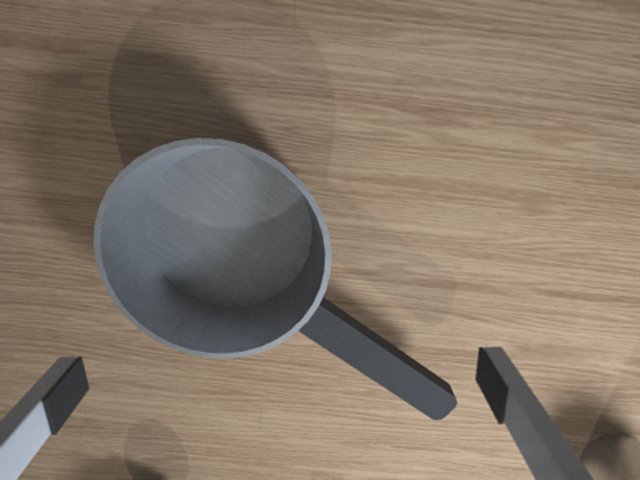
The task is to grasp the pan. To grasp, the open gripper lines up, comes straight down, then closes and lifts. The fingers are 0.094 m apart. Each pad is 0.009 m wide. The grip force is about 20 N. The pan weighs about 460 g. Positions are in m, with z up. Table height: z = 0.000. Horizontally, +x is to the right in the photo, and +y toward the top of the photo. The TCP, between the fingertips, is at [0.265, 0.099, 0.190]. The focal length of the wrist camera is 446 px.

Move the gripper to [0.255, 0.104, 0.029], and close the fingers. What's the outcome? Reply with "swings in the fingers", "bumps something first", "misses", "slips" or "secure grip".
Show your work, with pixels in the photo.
Open fingertips: [202, 193] and [364, 189]
Their height above the table: 0.029 m
Way in: clear.
The fingers overlap it by 0.021 m from their tips.
Width at the pads: 0.013 m
Once gripped, the pads press on it about 30° from head-on.
Weight: about 460 g
Center of mass: [236, 247], 0.060 m horizontally from the middle of where it's gripped
That's more twist than the pads can resist.
Answer: swings in the fingers

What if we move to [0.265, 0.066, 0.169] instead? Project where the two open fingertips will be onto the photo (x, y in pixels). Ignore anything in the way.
[137, 422] and [441, 415]

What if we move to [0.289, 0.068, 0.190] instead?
[197, 471] and [551, 462]

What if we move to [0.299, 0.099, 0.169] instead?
[240, 326] and [569, 318]

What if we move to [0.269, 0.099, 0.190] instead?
[99, 372] and [489, 363]
